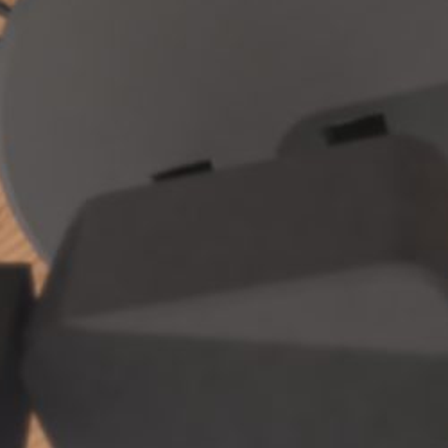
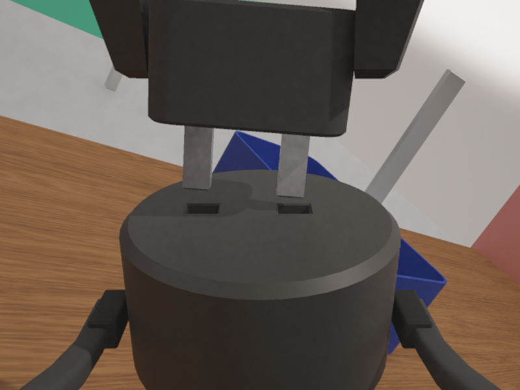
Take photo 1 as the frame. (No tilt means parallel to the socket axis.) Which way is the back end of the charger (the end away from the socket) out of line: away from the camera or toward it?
Away from the camera
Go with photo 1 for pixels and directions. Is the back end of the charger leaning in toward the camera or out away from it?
away
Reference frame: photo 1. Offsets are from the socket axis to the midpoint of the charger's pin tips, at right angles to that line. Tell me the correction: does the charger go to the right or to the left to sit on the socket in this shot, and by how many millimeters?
To the left, 1 millimeter
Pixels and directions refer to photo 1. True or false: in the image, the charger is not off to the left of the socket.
True
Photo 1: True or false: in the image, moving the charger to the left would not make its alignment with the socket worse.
True
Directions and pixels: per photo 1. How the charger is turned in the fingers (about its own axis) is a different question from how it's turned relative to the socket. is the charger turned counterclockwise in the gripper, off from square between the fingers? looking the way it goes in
yes
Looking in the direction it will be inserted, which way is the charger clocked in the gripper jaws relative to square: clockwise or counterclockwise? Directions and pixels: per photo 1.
Counterclockwise
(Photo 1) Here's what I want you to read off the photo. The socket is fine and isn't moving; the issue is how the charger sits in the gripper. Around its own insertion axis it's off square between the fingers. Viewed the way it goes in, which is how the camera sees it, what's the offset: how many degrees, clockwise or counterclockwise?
16 degrees counterclockwise
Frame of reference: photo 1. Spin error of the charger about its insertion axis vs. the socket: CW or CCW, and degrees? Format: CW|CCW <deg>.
CW 2
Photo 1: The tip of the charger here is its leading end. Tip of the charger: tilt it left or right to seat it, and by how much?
Left by 3°
